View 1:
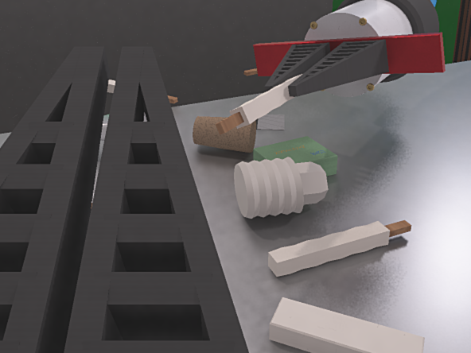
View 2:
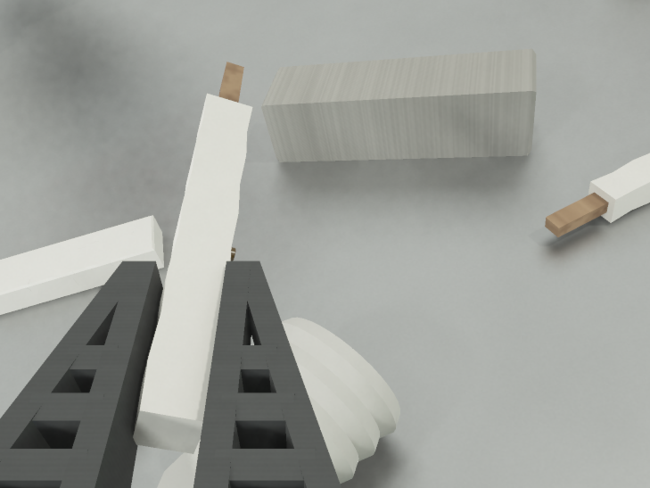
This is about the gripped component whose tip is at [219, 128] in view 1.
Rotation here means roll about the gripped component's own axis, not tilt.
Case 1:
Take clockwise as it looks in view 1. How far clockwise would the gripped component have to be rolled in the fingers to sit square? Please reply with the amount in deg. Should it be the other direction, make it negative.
19
